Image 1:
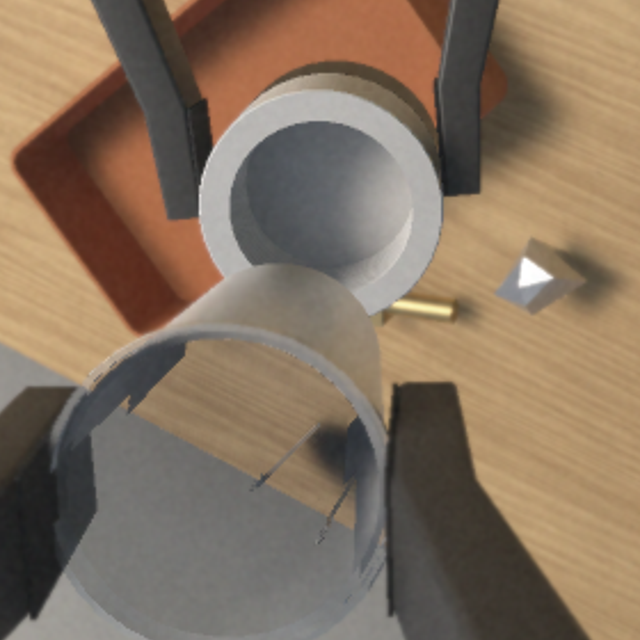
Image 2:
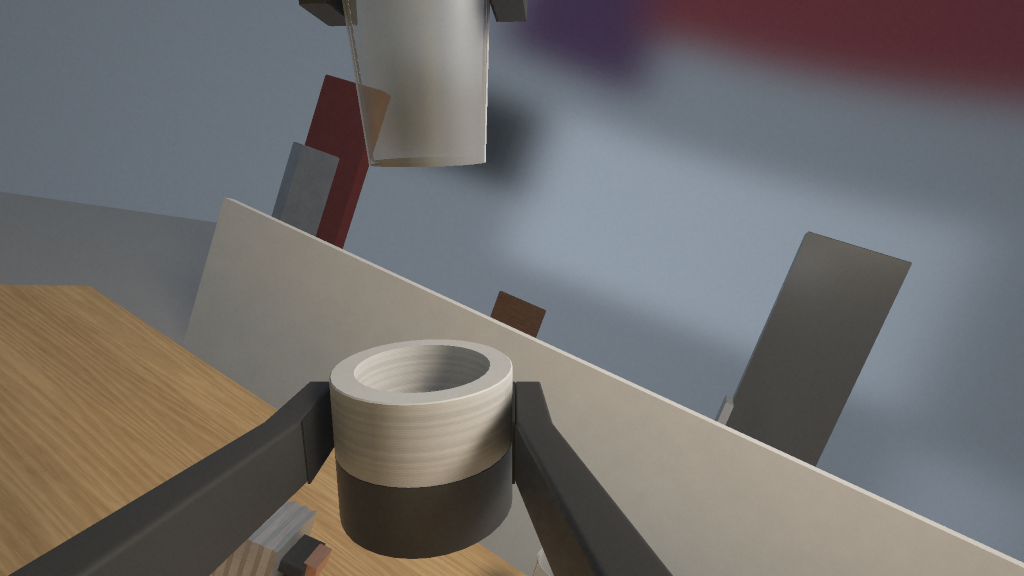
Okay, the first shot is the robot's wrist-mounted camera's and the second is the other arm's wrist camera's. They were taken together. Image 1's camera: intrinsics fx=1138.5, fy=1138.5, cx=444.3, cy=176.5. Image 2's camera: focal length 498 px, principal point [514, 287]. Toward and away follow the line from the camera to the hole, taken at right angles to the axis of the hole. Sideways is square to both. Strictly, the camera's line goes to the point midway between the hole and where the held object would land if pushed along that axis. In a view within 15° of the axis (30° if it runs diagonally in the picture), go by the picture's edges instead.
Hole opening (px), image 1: [321, 211]
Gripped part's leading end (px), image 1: [280, 361]
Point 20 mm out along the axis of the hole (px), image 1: [311, 236]
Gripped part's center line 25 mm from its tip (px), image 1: [259, 409]
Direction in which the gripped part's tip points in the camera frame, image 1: [-0.01, -0.14, 0.99]
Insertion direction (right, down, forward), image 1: [0.00, -0.24, 0.97]
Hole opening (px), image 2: [423, 365]
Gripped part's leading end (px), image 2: [428, 162]
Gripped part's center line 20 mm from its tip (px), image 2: [423, 93]
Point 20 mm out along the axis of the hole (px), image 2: [421, 303]
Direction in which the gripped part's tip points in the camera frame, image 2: [0.02, 0.95, 0.30]
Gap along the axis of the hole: 62 mm
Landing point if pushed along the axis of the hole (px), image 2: [434, 355]
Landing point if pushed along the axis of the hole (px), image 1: [317, 253]

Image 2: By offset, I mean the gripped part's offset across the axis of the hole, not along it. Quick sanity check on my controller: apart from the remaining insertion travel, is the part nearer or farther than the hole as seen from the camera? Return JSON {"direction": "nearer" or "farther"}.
{"direction": "farther"}

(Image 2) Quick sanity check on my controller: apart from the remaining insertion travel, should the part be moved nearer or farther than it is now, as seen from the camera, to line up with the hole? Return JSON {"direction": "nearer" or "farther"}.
{"direction": "nearer"}

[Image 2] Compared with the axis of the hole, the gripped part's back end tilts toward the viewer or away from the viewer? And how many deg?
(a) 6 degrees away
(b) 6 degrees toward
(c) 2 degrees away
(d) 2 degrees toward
b

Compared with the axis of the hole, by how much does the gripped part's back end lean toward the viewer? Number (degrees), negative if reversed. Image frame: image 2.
6

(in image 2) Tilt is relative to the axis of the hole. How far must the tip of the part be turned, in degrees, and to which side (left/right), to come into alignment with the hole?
2 degrees, left
